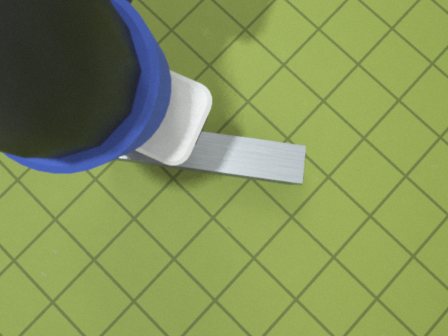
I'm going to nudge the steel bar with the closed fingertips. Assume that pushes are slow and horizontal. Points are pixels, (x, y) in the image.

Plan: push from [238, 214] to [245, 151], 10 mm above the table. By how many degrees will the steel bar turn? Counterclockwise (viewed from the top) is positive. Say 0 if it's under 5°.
22
